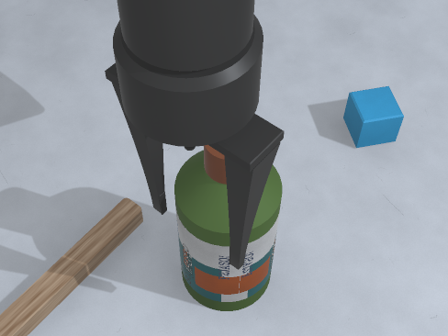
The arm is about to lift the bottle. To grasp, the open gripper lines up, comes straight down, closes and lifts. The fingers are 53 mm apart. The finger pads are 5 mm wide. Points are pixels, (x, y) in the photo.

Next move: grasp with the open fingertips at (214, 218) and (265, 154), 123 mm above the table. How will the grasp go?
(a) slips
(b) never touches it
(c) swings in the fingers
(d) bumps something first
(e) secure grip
a
